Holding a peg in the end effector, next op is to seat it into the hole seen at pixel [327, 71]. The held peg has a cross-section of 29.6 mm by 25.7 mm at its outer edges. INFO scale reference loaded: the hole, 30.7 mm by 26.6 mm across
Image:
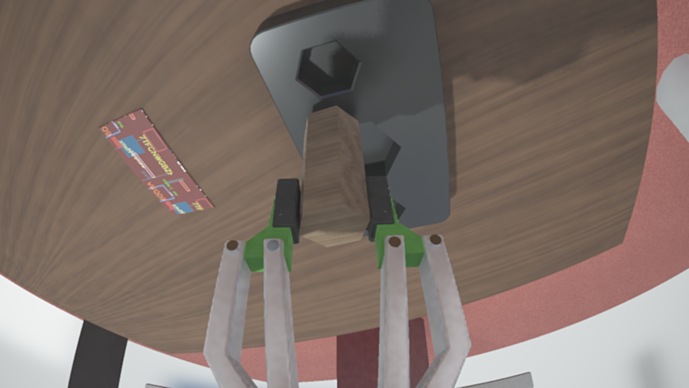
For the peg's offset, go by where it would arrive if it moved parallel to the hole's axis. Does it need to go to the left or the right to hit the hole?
left

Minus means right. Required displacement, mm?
2.2 mm

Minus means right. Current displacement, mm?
-2.2 mm

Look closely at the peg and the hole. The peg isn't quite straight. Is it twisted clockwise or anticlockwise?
anticlockwise

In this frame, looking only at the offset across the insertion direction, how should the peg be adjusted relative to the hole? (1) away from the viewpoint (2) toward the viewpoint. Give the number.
2

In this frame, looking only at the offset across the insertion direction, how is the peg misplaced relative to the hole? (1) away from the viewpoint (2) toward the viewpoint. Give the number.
1

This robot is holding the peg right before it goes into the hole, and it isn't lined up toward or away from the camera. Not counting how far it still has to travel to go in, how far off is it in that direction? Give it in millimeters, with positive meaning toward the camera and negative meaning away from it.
-31.0 mm
